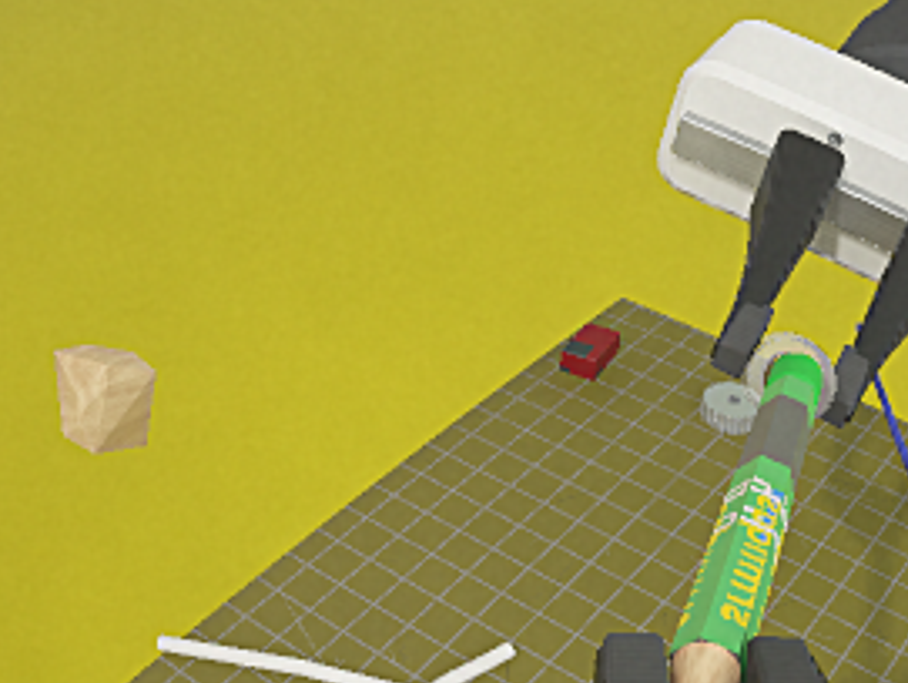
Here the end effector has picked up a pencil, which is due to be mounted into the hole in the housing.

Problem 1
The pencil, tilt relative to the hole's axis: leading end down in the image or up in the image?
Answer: up
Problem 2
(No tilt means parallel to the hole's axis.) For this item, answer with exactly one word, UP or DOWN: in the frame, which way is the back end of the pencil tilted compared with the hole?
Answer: DOWN
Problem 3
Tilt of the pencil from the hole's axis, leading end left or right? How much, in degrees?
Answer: right, 9°
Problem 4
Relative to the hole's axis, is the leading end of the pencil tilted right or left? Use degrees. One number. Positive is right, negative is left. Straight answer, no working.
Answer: 9
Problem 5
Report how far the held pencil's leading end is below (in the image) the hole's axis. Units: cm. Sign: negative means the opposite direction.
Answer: -0.16
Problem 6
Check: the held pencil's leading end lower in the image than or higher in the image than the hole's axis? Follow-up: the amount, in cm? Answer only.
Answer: higher, 0.16 cm
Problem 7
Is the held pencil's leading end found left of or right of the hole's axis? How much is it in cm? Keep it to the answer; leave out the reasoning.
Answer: right, 0.06 cm
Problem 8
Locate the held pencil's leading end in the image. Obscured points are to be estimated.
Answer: (797, 375)
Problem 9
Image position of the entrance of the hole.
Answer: (791, 381)
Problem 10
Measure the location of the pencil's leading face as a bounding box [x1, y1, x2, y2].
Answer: [776, 355, 818, 394]
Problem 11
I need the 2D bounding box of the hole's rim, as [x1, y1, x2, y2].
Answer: [763, 352, 820, 410]
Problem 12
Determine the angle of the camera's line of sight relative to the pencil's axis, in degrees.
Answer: 23°
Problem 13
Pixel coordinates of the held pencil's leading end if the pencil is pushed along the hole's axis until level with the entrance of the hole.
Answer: (795, 373)
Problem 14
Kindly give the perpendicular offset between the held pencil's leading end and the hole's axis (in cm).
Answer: 0.18 cm
